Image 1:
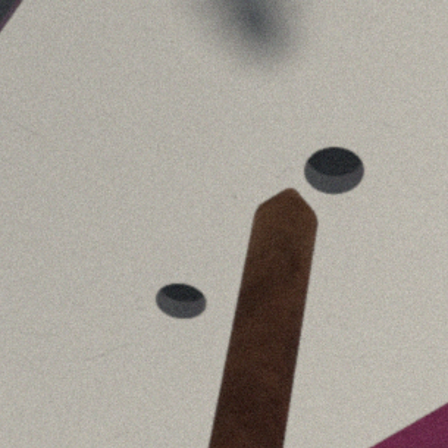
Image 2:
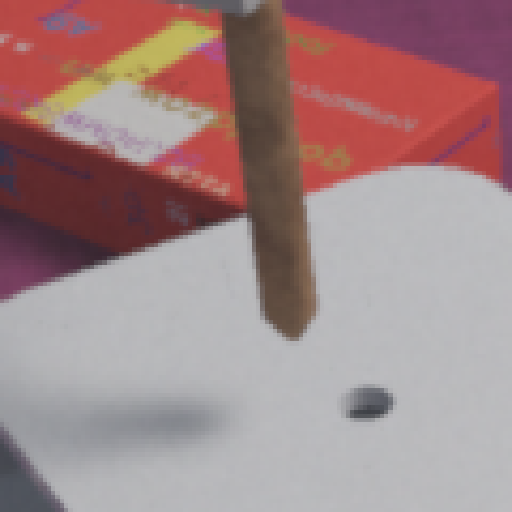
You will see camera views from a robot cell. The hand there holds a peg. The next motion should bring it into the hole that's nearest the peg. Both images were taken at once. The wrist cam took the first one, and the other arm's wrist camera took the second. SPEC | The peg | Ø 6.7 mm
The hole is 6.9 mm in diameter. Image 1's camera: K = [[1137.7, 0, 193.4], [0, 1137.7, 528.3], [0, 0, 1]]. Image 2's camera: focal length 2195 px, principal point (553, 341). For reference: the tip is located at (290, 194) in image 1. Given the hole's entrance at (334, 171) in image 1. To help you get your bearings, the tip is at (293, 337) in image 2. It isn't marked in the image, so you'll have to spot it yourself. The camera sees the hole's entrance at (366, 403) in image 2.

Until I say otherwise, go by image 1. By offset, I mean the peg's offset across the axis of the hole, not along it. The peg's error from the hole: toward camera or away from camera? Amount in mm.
Toward camera, 6.7 mm.
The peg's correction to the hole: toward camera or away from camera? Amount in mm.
Away from camera, 6.7 mm.
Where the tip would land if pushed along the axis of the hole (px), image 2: (300, 415)
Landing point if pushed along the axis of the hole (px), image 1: (297, 120)
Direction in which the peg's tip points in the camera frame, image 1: [0.17, -0.84, 0.51]
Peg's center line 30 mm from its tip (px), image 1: (250, 421)
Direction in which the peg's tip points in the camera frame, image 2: [0.03, 0.78, 0.63]
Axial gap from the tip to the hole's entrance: 11.7 mm
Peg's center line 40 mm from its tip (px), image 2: (255, 44)
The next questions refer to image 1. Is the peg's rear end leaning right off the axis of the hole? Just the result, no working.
No
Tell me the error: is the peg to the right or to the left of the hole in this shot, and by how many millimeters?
To the left, 4.5 millimeters
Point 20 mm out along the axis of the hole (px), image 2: (356, 267)
